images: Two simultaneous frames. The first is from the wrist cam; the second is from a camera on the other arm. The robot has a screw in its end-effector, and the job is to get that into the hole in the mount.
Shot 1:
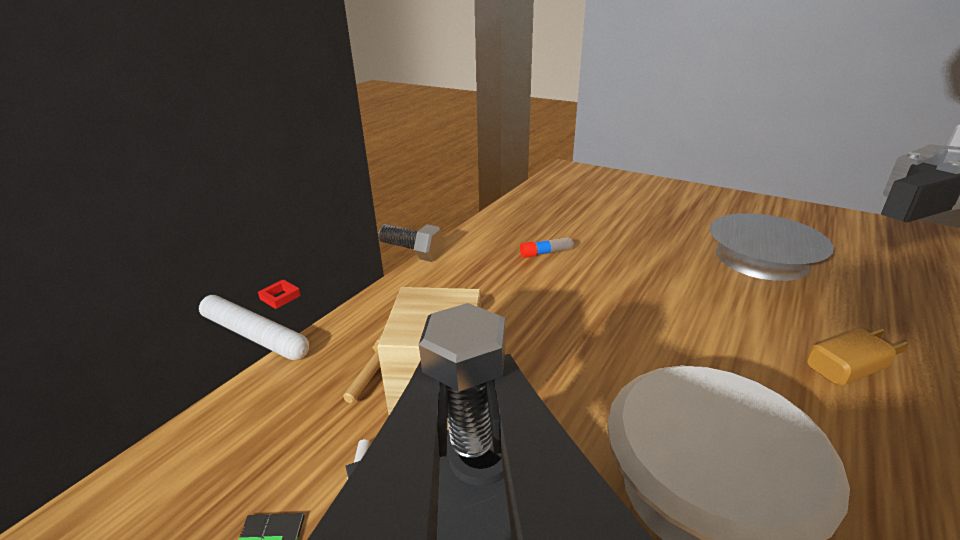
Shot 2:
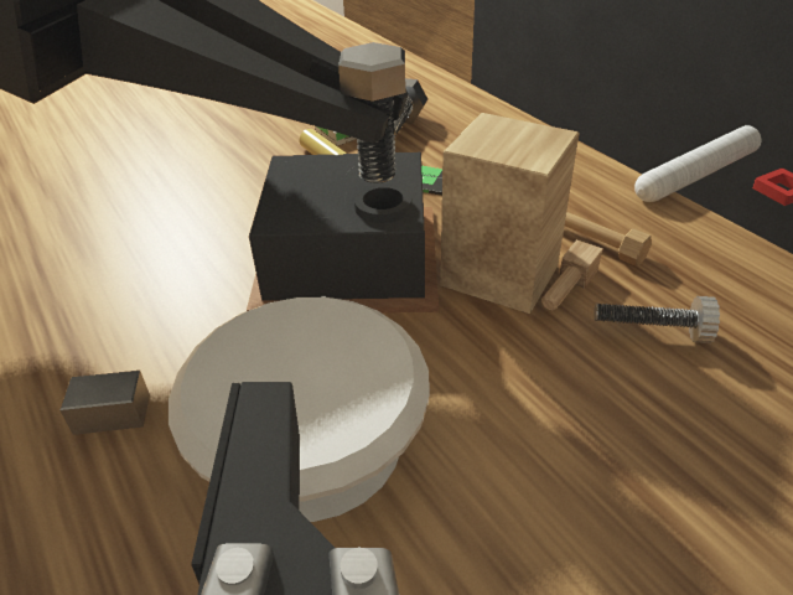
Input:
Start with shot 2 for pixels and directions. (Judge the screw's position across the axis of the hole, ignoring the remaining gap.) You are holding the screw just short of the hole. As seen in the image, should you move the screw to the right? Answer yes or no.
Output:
Yes

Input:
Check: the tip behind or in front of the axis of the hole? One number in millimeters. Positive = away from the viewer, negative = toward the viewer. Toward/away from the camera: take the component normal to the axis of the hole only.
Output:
4.3

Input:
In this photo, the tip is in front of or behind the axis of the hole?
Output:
Behind

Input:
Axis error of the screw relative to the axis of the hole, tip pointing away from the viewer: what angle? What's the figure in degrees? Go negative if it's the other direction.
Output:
-1

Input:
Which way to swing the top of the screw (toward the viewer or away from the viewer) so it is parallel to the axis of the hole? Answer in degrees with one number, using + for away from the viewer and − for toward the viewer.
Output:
-1
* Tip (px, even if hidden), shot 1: (471, 440)
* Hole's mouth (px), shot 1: (480, 448)
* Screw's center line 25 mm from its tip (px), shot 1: (467, 390)
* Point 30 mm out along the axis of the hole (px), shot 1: (479, 391)
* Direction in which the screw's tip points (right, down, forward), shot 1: [0.06, 0.85, 0.52]
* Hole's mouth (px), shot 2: (382, 198)
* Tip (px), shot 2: (377, 174)
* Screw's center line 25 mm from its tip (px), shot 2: (375, 119)
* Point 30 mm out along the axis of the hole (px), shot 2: (379, 134)
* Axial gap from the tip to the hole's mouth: 9.2 mm
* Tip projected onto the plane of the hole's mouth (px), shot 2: (378, 193)
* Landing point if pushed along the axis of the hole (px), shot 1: (472, 456)
